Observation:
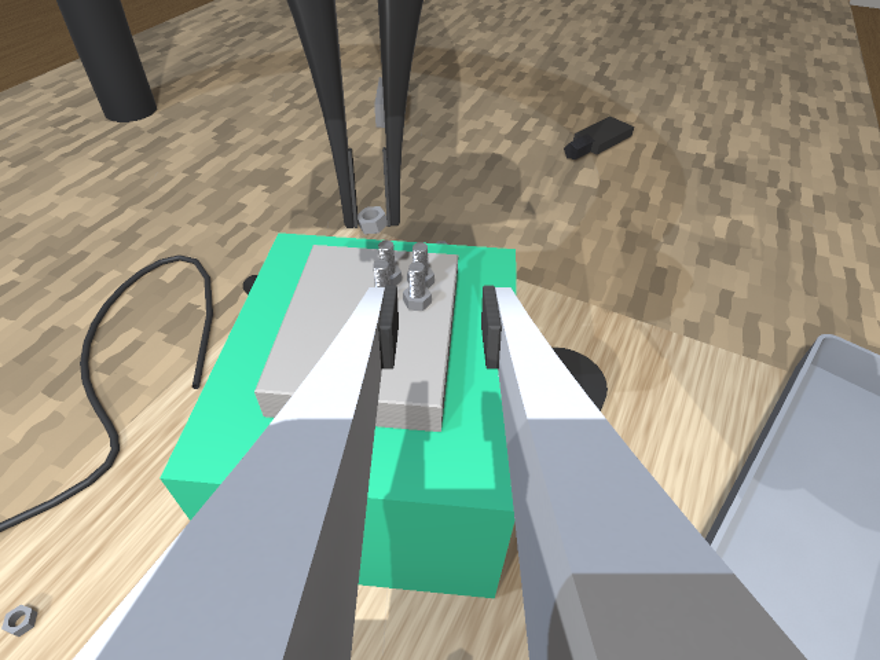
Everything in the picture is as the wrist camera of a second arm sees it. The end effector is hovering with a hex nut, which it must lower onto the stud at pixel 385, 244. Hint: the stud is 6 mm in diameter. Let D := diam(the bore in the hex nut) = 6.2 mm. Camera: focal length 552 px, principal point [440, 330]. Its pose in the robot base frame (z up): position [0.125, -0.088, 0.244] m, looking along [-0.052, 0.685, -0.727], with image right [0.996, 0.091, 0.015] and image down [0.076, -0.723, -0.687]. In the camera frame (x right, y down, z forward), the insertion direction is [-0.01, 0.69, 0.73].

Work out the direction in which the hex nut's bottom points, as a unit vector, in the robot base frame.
[0.18, 0.03, -0.98]
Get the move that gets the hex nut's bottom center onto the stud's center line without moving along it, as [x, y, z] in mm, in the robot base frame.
[3.5, 2.3, 0.0]
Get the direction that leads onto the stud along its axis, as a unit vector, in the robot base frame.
[0.00, 0.00, -1.00]
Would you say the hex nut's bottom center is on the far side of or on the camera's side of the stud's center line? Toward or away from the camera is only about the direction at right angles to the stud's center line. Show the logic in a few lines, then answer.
Bottom at [374, 226], stud at [385, 244]
Gap along the axis ≈ 9.9 mm
Pushed straight on, it lands at [375, 247]
Its miss has a component of 2.4 px towards the camera
Scale that way ≈ 1.63 px/mm
Offset = 2.4 / 1.63 = 1.5 mm
Answer: camera's side
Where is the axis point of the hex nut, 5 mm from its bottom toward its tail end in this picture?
[370, 214]
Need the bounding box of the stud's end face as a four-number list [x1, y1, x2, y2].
[378, 239, 393, 249]
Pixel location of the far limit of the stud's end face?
[385, 239]
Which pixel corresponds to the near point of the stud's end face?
[386, 249]
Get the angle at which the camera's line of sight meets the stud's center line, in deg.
52°
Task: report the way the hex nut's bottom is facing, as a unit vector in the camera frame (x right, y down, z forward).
[0.17, 0.67, 0.72]
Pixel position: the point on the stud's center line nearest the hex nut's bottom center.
[384, 223]
